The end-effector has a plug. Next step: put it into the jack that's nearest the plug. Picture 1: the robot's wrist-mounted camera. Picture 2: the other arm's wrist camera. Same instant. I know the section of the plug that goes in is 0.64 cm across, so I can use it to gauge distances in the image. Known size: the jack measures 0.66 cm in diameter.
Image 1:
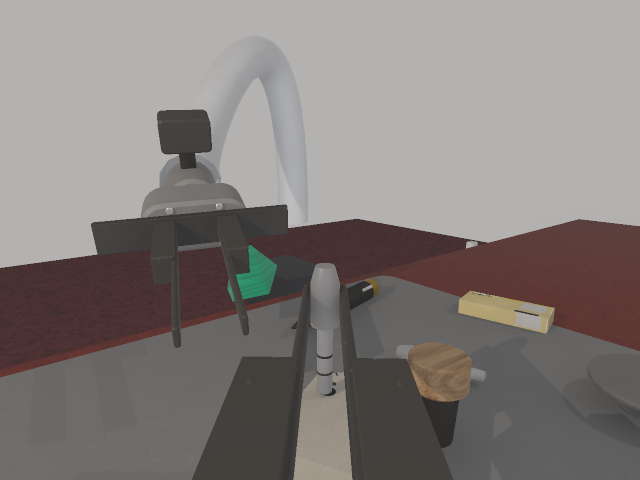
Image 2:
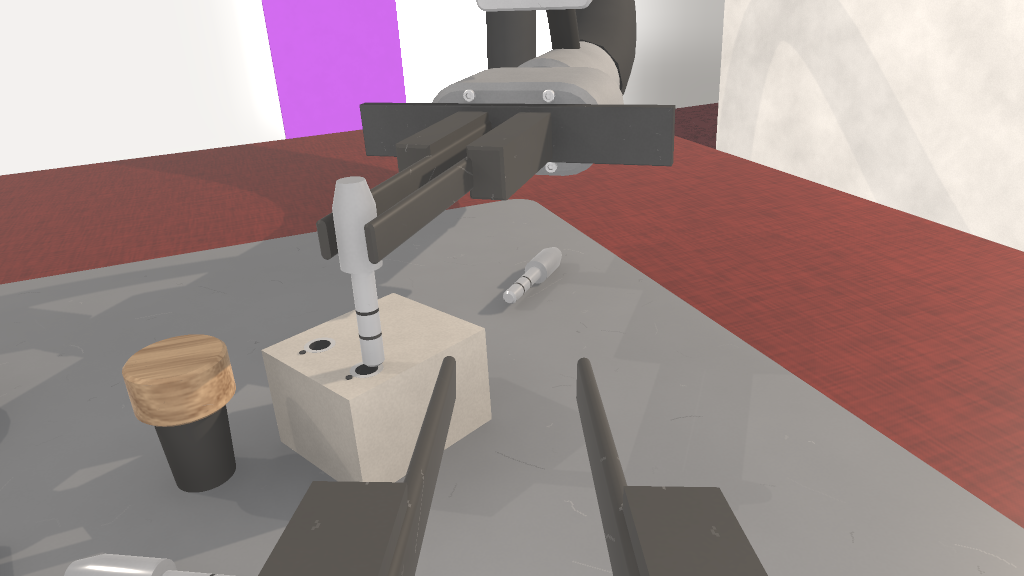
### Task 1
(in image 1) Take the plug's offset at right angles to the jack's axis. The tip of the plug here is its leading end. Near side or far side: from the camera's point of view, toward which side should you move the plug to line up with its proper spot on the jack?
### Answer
Far side

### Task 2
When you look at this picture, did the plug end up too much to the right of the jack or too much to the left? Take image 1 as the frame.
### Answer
left

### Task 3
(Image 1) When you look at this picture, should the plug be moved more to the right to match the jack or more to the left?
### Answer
right

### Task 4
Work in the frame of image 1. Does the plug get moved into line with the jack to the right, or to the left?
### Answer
right
